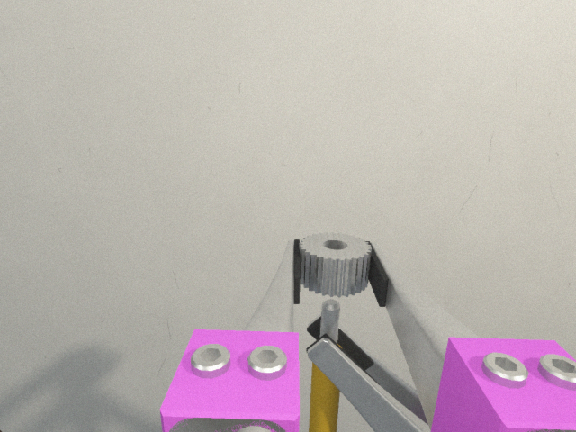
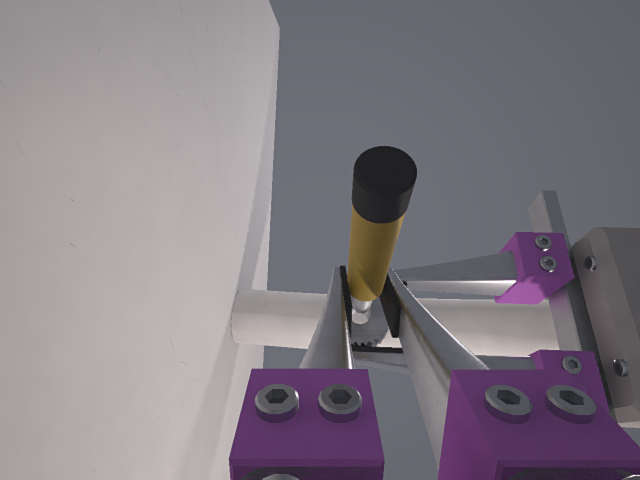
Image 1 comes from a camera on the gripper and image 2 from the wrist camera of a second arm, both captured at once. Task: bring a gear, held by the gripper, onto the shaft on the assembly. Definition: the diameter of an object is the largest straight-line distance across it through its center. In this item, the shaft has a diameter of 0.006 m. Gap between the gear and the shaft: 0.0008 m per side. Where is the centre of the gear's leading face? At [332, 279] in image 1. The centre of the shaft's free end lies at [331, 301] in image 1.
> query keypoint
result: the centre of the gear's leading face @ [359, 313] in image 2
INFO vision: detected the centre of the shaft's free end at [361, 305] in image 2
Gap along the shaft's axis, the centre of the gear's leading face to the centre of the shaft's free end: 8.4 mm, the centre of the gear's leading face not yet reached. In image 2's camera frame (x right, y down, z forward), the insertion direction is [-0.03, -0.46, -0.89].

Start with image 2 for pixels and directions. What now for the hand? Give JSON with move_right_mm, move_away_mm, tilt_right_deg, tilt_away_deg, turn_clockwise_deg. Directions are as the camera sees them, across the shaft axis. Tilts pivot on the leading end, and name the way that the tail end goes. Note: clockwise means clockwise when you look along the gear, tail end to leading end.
{"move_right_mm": 0.0, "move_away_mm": 0.0, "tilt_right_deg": 0, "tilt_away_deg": 0, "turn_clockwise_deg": 0}

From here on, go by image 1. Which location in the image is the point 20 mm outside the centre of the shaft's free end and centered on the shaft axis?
[335, 245]

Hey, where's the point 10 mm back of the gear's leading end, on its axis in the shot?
[334, 250]

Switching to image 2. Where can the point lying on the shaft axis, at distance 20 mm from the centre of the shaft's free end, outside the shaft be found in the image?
[358, 322]

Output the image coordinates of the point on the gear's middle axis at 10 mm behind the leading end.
[358, 321]

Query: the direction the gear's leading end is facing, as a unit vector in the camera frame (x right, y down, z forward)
[-0.03, -0.46, -0.89]

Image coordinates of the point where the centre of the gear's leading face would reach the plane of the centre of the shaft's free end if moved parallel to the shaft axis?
[361, 305]

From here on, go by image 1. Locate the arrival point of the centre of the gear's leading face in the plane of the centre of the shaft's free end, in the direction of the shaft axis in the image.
[331, 301]
